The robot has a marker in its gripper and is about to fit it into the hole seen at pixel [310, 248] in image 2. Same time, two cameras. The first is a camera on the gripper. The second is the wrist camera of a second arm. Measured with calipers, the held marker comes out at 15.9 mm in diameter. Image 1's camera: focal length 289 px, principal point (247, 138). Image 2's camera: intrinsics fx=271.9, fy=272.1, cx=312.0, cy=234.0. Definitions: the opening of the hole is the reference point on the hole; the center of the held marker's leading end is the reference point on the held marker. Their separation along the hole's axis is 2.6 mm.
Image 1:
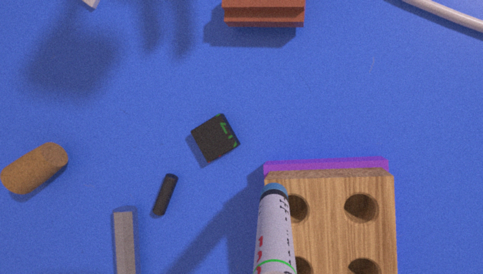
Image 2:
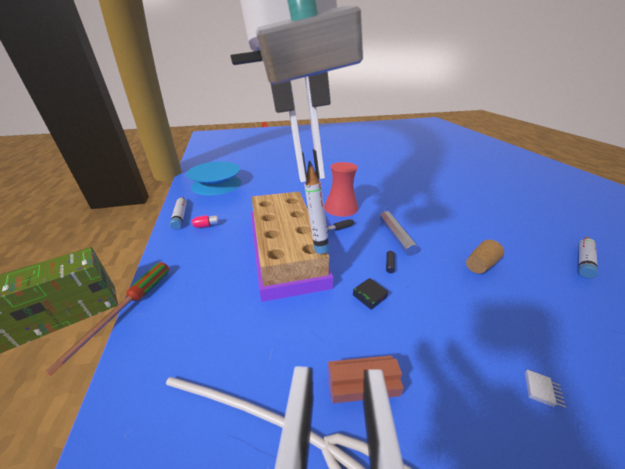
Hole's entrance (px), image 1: (292, 210)
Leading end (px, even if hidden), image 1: (273, 194)
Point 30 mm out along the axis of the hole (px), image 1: (289, 230)
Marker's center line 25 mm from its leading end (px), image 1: (274, 216)
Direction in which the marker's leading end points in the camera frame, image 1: [0.08, -0.26, 0.96]
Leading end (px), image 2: (322, 250)
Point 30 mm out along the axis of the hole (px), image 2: (310, 224)
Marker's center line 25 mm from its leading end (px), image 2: (319, 229)
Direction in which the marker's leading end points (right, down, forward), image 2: [0.14, 0.89, 0.44]
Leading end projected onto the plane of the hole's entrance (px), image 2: (322, 252)
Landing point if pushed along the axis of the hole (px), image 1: (274, 193)

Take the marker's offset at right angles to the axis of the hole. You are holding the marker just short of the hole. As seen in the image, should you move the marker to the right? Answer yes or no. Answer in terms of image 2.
No

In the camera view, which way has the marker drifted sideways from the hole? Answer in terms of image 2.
To the right

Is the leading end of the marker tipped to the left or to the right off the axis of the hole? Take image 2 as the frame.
Right

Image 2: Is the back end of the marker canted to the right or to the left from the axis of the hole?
Left

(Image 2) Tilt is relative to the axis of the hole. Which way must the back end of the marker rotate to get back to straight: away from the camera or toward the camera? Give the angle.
Toward the camera, 9°

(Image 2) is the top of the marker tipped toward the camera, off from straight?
no

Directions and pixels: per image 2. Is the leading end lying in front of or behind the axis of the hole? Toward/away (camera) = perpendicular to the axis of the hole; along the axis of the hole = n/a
In front

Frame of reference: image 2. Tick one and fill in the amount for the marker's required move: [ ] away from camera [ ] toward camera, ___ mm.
Away from camera, 7 mm

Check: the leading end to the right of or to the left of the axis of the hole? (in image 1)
Left

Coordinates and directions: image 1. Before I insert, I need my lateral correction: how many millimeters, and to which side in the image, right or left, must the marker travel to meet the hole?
13 mm, right
